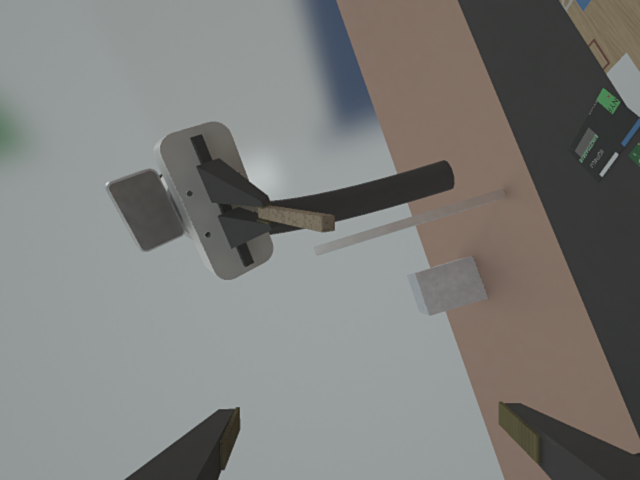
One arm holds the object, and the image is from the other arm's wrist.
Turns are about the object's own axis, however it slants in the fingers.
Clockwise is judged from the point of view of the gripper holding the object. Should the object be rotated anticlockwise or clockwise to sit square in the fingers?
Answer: clockwise
